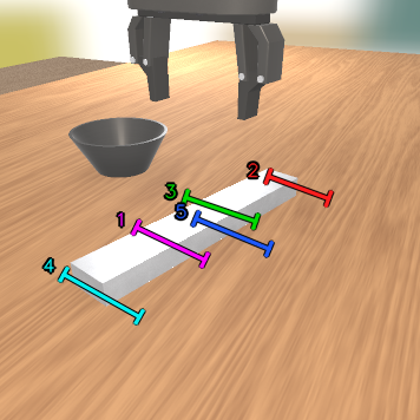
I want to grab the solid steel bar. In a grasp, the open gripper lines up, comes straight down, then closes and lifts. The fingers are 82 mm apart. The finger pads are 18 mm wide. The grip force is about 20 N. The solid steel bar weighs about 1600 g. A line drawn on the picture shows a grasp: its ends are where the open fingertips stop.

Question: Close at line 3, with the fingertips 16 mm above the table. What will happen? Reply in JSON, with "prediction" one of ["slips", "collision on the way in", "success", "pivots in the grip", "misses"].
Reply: {"prediction": "pivots in the grip"}
